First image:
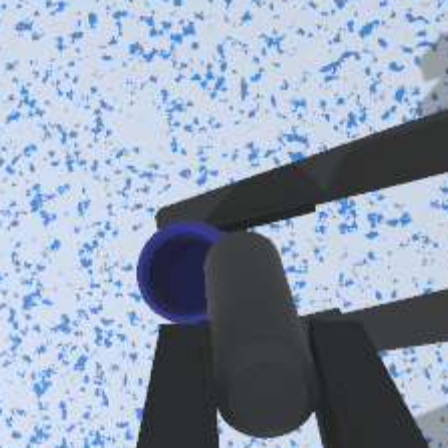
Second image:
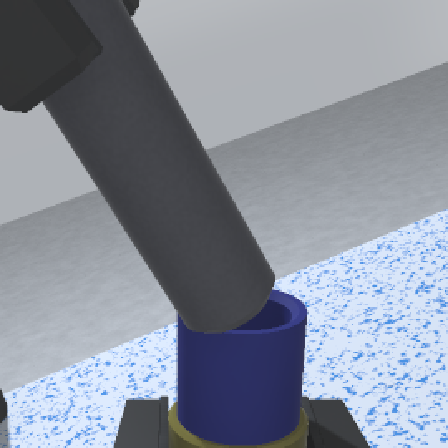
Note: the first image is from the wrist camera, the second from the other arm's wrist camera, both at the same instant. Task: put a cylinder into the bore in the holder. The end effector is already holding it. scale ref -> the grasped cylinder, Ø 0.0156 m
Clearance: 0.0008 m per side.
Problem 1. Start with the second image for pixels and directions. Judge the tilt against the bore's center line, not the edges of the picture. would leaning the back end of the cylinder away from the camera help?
yes

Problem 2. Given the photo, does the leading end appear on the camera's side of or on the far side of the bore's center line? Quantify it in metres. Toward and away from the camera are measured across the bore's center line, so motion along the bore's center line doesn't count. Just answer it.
0.013 m to the camera's side

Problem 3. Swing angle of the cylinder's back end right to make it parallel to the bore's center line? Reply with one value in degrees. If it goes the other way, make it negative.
28.7

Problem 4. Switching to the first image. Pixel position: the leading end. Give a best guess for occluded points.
(242, 263)

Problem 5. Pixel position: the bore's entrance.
(186, 271)

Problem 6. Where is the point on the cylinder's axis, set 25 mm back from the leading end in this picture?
(251, 309)

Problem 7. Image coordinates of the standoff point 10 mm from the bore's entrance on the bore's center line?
(175, 264)

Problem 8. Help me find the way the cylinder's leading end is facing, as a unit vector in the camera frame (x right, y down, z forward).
[-0.02, -0.29, 0.96]

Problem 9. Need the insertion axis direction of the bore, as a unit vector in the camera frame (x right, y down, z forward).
[0.22, 0.17, 0.96]

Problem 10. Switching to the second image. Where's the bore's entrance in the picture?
(241, 307)

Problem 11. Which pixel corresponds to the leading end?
(234, 308)

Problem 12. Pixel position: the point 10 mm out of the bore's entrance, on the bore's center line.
(243, 251)

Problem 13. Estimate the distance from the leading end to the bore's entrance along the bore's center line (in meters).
0.005

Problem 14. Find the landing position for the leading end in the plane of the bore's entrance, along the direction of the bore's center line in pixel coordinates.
(233, 337)

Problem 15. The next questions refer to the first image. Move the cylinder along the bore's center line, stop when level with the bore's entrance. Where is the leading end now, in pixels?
(246, 267)
